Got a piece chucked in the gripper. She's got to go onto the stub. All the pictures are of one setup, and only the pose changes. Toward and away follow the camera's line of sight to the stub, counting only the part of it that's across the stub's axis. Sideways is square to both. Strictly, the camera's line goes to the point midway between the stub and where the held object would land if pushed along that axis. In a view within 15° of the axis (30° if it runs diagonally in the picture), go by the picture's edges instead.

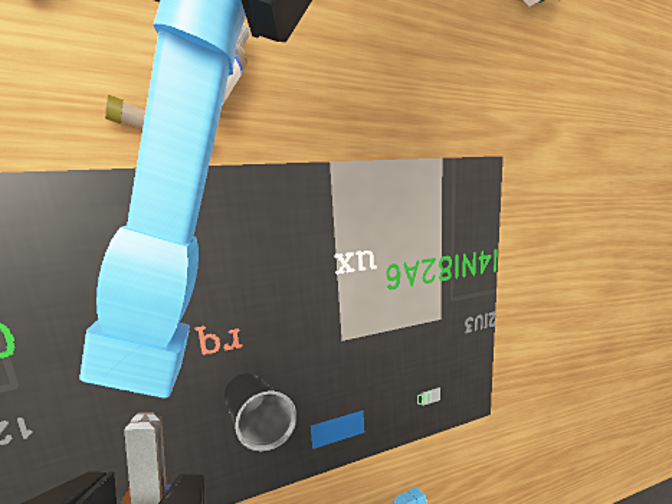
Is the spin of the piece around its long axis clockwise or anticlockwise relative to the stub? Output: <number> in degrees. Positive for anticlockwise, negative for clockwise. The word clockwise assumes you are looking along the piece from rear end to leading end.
2
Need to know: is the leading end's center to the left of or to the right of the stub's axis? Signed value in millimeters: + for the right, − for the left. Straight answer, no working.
-0.7
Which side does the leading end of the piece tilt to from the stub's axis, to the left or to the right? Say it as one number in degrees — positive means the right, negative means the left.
-13
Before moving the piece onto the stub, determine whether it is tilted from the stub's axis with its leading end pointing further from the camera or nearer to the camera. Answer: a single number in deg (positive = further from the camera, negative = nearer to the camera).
12
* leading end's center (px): (135, 372)
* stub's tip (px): (143, 417)
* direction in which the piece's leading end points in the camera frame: [-0.31, 0.90, 0.32]

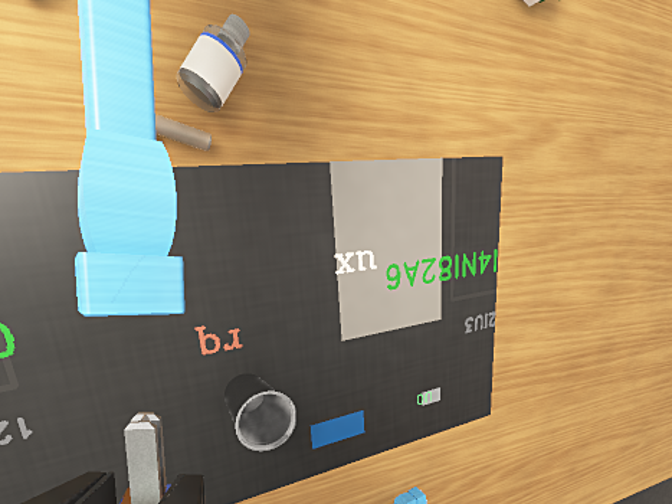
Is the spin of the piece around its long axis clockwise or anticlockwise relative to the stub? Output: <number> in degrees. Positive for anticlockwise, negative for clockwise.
25
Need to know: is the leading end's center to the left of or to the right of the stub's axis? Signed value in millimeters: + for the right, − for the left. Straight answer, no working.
-0.6
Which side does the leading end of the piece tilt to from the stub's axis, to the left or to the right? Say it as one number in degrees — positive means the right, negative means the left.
-2
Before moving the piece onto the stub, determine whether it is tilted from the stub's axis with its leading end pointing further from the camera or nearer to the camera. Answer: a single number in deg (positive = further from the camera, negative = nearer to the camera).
-7
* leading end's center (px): (130, 313)
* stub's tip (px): (143, 417)
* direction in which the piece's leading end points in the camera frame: [0.00, 0.99, 0.13]

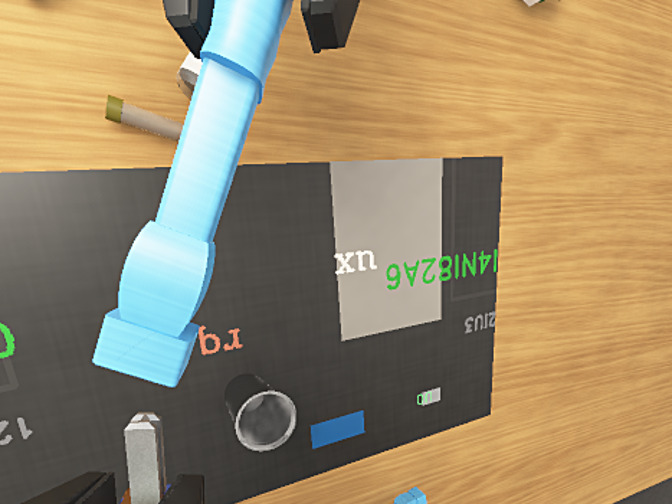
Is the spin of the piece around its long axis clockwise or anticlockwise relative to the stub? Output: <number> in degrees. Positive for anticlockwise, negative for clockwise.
1
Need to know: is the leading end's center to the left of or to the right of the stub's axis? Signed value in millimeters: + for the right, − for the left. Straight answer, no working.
1.0
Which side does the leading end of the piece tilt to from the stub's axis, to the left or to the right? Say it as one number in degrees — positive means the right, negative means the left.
-19
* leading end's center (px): (144, 364)
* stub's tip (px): (143, 417)
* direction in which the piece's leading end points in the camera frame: [-0.36, 0.91, 0.20]
